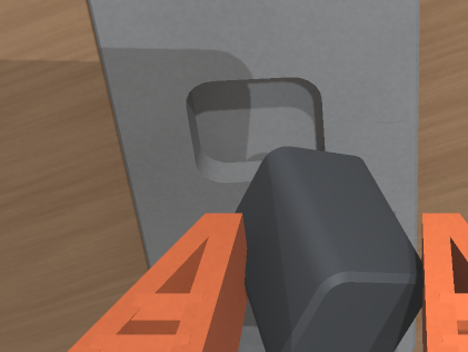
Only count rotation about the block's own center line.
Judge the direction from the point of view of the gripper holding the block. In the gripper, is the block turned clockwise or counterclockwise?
Clockwise

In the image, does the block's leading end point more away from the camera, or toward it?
Away
